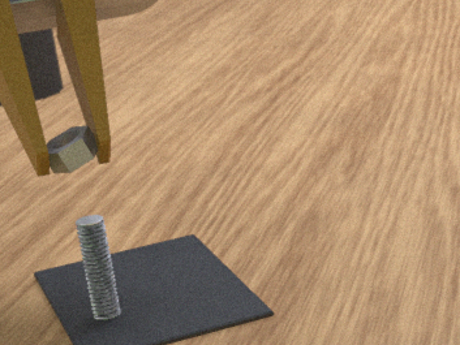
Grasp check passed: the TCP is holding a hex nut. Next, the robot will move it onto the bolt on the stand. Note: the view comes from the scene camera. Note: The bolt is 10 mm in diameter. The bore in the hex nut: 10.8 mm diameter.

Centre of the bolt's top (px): (89, 219)
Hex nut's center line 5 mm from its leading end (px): (70, 148)
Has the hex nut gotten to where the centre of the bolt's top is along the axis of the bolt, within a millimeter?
No
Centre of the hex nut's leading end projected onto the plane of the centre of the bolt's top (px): (88, 217)
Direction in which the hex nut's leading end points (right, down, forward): [0.40, 0.79, 0.47]
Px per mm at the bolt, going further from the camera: 0.9
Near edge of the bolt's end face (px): (90, 223)
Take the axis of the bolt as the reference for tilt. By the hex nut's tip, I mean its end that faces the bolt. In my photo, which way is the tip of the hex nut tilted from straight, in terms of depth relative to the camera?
Away from the camera
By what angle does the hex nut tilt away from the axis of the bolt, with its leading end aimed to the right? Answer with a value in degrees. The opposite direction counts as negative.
20
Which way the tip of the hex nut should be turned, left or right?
It should be turned to the left.
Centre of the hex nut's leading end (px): (77, 159)
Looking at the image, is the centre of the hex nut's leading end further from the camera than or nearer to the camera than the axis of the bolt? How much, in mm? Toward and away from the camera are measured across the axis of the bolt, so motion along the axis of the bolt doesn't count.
Further, 2.4 mm
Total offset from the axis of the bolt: 2.4 mm
